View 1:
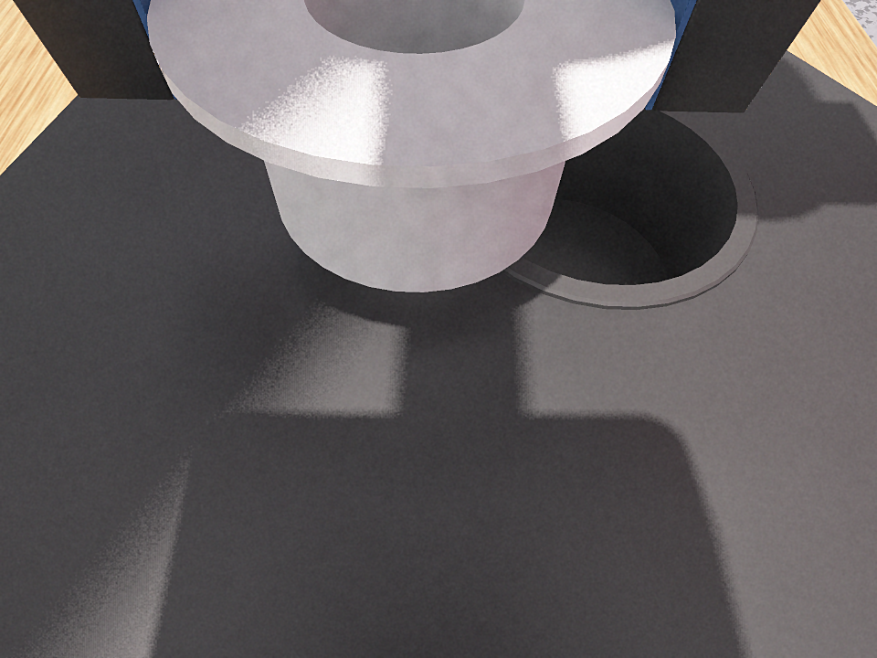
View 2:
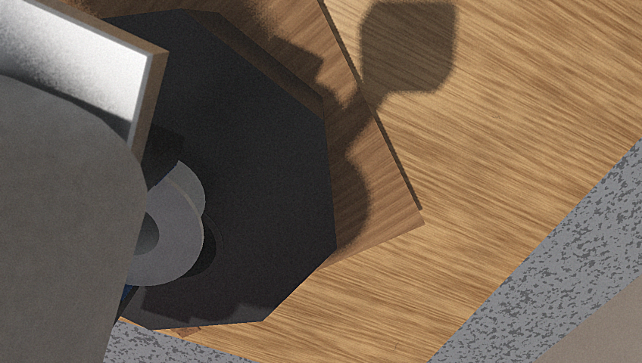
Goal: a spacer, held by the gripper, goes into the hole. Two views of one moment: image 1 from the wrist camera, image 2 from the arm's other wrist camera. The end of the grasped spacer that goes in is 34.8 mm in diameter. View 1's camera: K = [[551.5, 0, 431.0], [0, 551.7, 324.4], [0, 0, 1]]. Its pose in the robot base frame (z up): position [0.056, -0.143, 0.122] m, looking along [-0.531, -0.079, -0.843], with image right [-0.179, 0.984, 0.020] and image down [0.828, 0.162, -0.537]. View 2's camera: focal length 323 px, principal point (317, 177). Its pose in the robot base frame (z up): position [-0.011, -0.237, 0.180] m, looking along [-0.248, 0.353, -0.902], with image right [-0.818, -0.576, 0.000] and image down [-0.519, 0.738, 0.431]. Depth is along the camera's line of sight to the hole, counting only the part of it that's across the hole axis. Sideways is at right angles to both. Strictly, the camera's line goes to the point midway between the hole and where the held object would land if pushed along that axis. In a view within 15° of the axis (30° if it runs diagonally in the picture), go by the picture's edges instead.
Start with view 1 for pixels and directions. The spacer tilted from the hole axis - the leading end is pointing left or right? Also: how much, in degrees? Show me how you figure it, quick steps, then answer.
Leading end at (415, 181)
20 mm back along its center line: (415, 24)
If it were straight, that would be at (415, 24)
The difference has a component of 0.0 px left
At about 10.22 px/mm, that's 0.0 / 10.22 = 0.0 mm
Its back end leans asin(0.0 / 20) = 0° that way
Answer: 0°
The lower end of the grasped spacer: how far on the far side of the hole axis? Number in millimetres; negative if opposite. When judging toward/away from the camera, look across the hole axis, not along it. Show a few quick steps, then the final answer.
View 1: leading end at (415, 181), hole at (597, 176)
View 2: leading end at (159, 194), hole at (170, 243)
Let g be the gap along the axis, d the offset away from view 1's camera, and s the offset to the right in view 1
s ≈ -23.9 mm
In view 1 it looks -6.6 mm out along the axis: 0.77 g + 0.63 d + 0.12 s = -6.6
In view 2 it looks -13.4 mm across the axis (right is positive): 1.0 d = -13.4
Solving: g = 6.1 mm, d = -13.4 mm
Answer: -13.4
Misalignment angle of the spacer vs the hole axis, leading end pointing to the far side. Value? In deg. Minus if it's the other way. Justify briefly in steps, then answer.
If it were straight, the spacer would be seen about 47° from end-on
It's seen about 47° from end-on
Its back end leans 47 - 47 = 0°
Answer: 0
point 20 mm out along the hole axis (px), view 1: (645, 42)
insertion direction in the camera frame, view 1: [-0.02, 0.54, 0.84]
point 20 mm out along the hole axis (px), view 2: (148, 275)
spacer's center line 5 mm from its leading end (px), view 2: (153, 201)
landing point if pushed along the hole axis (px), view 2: (166, 187)
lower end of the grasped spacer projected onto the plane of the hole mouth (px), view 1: (415, 215)
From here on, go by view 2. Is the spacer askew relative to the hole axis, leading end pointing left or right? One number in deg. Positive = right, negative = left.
0
